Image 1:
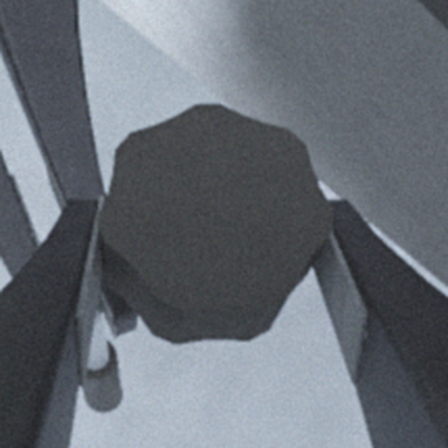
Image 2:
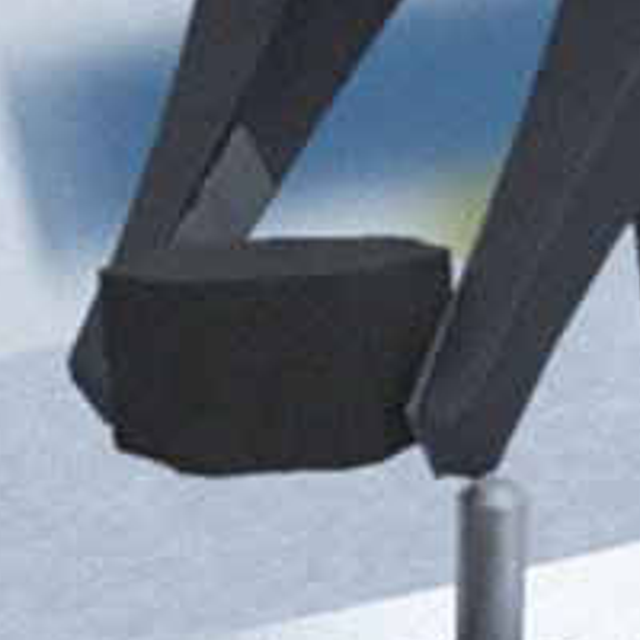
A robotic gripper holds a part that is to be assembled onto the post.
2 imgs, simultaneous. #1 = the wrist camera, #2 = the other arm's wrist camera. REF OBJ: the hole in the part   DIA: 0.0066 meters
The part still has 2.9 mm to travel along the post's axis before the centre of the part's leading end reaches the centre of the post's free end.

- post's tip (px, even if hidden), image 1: (72, 258)
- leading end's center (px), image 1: (205, 249)
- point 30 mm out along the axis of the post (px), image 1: (53, 168)
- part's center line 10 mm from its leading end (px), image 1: (212, 221)
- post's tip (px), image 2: (492, 482)
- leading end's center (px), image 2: (284, 428)
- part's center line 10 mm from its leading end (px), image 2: (277, 321)
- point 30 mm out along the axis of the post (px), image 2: (494, 129)
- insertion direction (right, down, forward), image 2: [0.02, 0.97, 0.23]
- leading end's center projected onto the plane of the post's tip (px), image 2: (285, 459)
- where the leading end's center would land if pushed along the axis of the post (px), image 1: (203, 256)
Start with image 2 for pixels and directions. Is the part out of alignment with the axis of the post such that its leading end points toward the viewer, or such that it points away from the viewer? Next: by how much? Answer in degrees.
0.6 deg away
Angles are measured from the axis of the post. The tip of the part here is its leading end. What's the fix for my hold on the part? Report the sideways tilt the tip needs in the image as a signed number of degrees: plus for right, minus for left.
-2.1°
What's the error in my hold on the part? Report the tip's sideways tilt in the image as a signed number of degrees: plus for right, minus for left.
2.1°
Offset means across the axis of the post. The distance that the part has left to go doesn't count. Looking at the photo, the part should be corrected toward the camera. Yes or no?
Yes
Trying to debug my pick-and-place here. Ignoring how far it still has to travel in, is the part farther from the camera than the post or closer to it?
Farther
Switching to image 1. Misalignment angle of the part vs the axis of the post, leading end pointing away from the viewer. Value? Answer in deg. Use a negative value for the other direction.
-1.4
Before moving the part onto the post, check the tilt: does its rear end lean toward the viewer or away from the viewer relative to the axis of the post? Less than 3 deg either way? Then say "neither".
neither
